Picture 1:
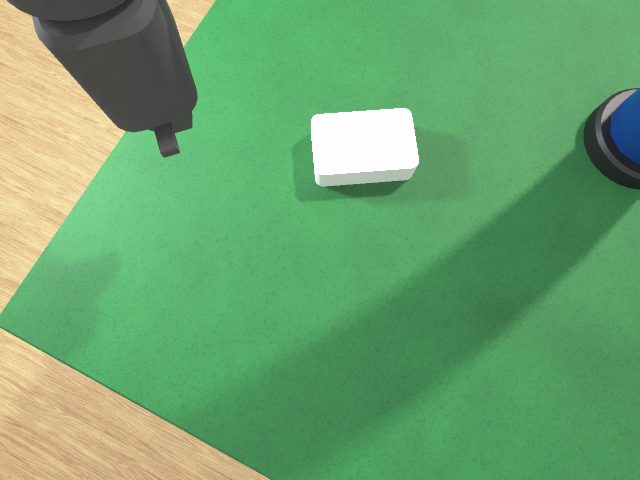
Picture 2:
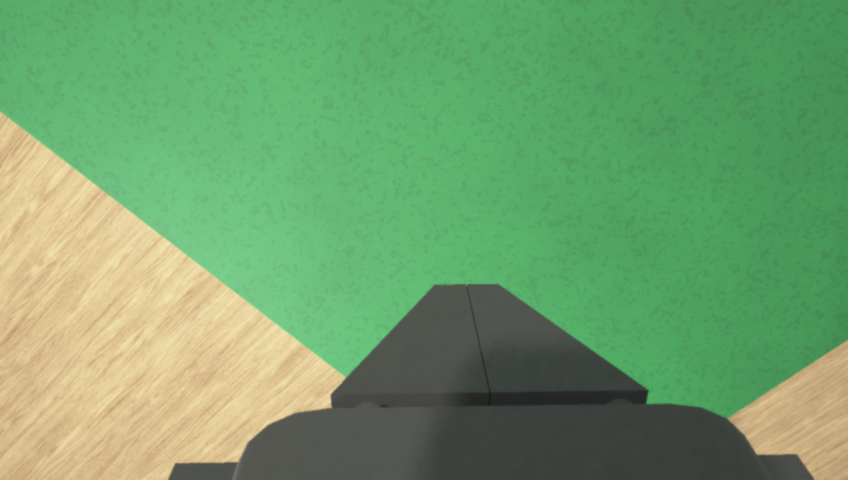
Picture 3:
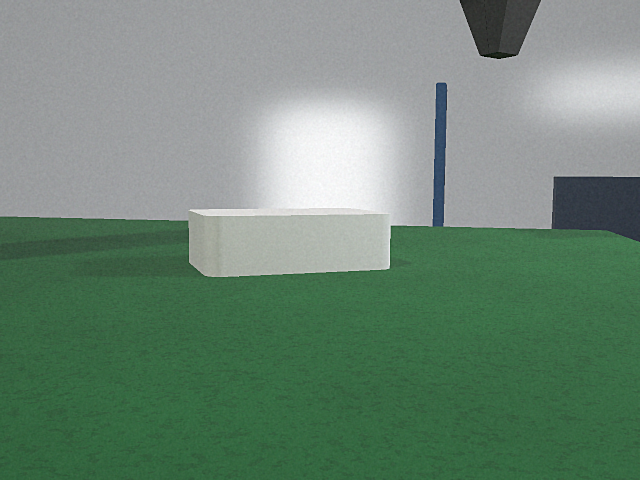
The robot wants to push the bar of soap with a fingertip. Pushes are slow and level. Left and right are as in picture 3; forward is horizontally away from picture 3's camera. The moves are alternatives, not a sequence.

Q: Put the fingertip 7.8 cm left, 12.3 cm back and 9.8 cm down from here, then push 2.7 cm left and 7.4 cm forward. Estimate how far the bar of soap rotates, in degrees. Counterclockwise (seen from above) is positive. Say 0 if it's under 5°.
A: 34

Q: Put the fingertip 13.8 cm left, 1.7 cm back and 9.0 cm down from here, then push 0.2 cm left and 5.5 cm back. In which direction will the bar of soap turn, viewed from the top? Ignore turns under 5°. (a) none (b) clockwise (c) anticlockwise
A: c

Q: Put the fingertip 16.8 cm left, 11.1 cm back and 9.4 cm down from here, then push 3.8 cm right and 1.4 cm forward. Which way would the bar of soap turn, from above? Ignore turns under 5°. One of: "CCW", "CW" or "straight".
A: CCW
